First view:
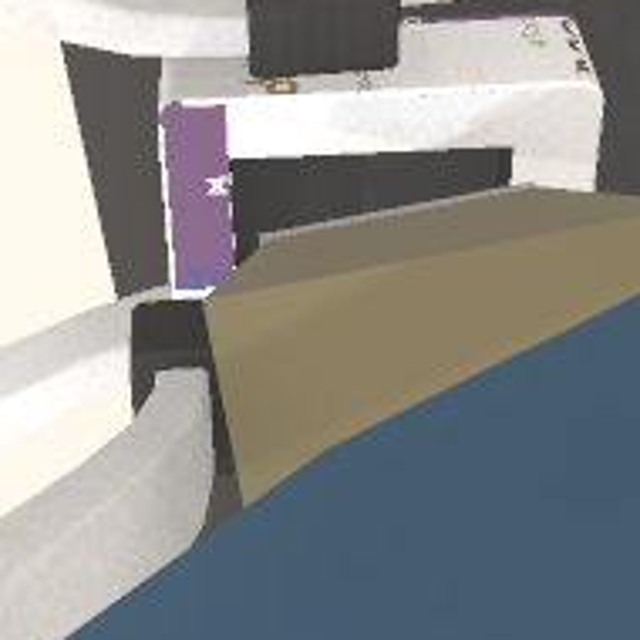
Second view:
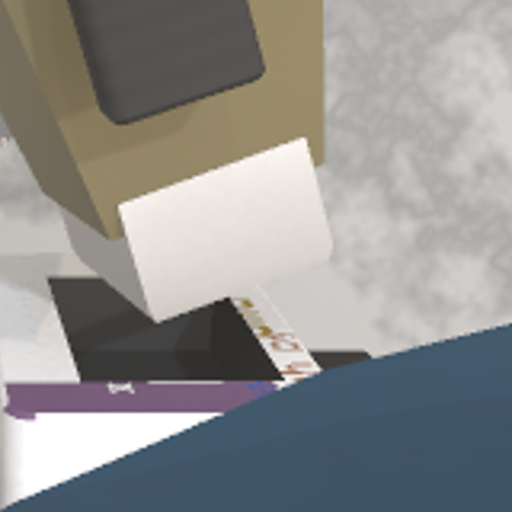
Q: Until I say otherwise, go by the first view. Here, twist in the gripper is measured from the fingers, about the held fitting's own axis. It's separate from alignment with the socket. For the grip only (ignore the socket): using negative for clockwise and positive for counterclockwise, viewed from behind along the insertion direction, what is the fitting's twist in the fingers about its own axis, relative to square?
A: 7°
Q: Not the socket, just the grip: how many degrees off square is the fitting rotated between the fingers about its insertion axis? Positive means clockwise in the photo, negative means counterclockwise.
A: -7°
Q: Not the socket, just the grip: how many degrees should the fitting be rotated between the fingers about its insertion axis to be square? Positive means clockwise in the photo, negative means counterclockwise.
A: 7°
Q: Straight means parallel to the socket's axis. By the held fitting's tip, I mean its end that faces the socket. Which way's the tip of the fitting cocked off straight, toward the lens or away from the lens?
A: Away
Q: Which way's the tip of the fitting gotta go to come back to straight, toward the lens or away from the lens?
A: Toward
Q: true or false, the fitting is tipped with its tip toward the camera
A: false
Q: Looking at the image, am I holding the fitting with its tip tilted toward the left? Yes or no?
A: Yes
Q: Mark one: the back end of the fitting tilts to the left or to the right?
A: right
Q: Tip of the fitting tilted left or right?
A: Left
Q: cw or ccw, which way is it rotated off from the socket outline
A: ccw
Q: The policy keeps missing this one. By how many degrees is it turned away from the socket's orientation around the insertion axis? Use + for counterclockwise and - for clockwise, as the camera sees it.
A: 7°
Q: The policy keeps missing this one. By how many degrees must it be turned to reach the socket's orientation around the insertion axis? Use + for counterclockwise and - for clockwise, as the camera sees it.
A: -7°
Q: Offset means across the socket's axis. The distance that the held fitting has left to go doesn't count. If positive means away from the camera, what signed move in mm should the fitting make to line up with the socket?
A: -4 mm
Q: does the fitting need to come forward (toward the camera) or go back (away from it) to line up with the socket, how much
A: forward, 4 mm
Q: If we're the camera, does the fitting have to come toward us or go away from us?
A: toward us
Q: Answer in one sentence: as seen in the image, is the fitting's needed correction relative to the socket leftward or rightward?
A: Its needed correction is leftward.
